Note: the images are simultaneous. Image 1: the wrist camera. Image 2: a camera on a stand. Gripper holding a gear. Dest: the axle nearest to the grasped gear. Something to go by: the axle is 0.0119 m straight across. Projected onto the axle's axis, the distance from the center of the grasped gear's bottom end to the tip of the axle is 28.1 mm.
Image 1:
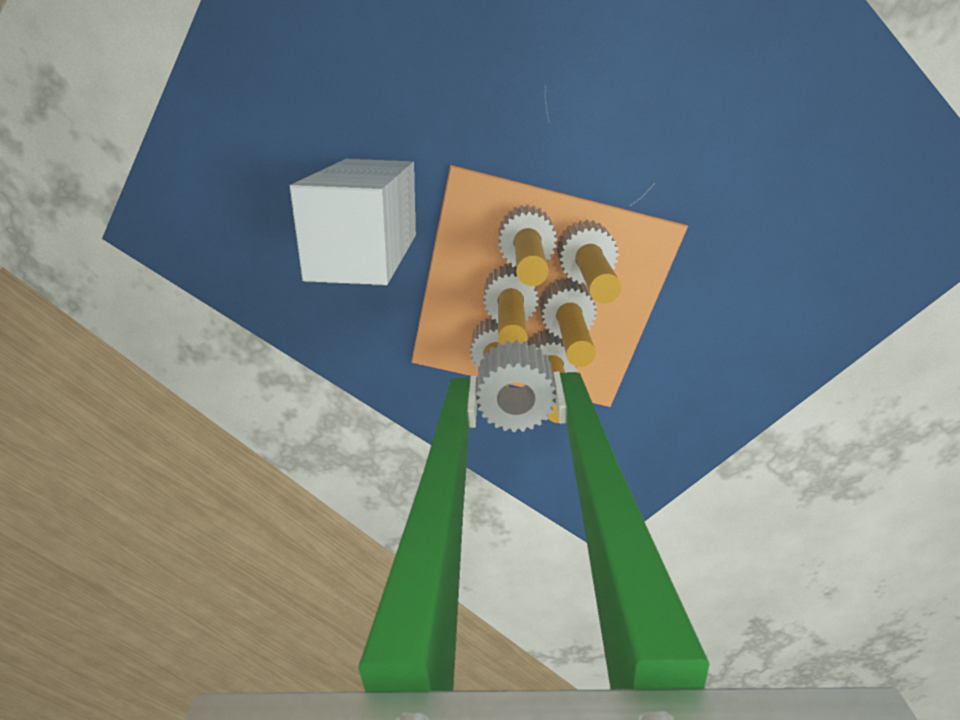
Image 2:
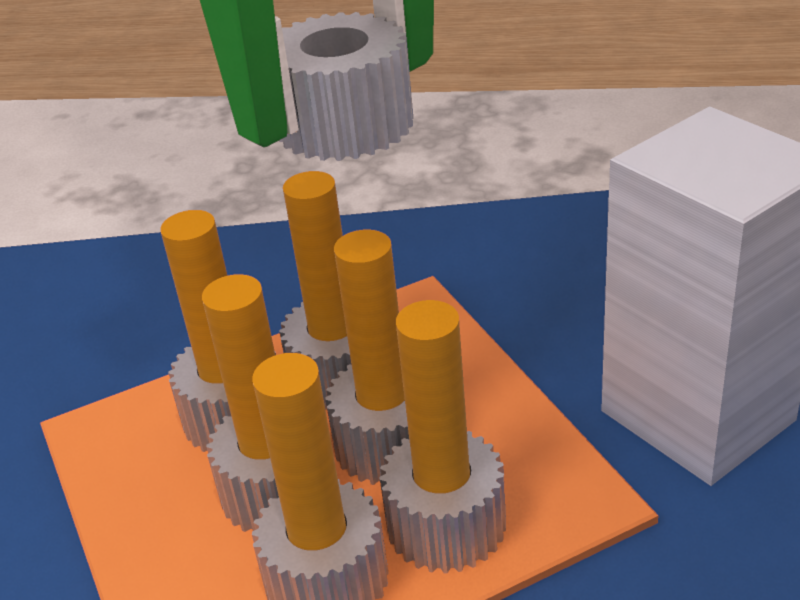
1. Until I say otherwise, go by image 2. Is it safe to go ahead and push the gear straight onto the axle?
Yes. It's lined up and straight, so push it straight on.
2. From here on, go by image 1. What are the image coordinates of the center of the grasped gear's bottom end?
[514, 372]
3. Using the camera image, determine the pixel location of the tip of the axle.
[512, 338]
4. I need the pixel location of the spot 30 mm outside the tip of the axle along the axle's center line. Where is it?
[514, 375]
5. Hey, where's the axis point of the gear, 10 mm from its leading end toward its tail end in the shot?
[515, 387]
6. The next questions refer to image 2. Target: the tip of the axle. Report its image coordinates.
[362, 245]
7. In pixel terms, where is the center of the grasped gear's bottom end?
[345, 125]
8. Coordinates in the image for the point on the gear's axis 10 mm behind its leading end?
[339, 77]
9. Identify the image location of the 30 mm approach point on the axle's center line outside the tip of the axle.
[345, 116]
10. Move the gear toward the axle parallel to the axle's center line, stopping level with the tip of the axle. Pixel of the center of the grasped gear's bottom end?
[361, 246]
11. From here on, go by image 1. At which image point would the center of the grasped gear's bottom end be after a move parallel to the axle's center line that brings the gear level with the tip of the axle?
[513, 338]
